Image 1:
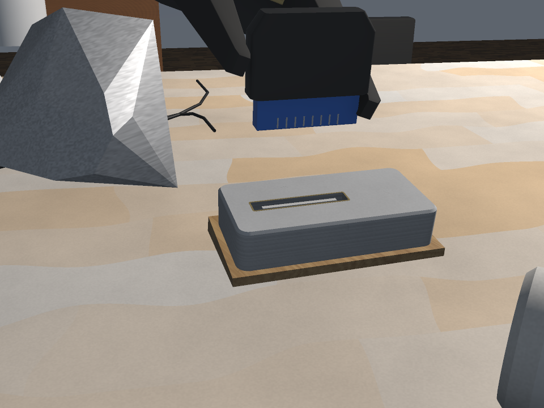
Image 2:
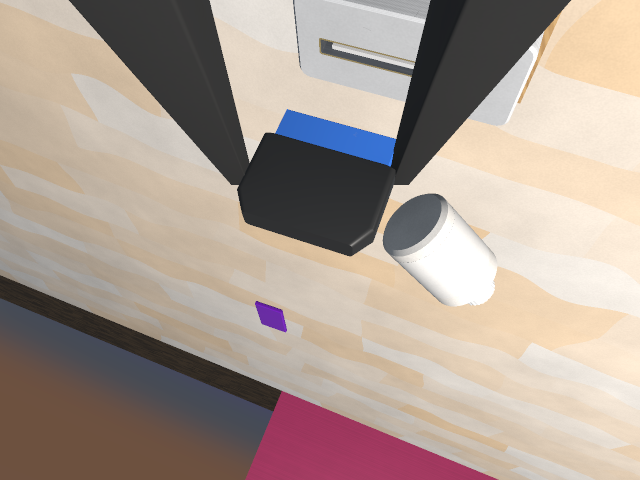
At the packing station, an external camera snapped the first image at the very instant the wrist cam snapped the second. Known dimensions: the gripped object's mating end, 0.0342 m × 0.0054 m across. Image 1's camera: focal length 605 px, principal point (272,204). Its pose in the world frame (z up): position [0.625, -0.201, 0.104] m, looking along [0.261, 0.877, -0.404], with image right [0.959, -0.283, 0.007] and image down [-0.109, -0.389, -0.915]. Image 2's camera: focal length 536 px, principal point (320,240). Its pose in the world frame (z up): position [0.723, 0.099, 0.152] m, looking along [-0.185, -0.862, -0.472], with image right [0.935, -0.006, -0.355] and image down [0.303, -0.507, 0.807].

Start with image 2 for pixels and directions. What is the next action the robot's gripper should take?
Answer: It's lined up and straight, so slide it straight in.
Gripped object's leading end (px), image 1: (305,124)
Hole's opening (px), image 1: (299,201)
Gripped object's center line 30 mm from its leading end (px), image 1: (311,31)
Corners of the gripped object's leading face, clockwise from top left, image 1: (252,125), (350,118), (356,123), (256,131)
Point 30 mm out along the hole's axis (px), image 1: (305,120)
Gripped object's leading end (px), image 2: (341,129)
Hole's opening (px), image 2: (372,58)
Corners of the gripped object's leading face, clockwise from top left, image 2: (287,108), (398,138), (396,149), (288,120)
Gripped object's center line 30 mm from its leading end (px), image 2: (305,214)
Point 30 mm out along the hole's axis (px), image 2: (339,132)
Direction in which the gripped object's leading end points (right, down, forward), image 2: [0.35, -0.85, 0.39]
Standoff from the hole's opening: 28.7 mm
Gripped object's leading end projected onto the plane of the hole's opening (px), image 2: (372,58)
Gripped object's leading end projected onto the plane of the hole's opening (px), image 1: (300,201)
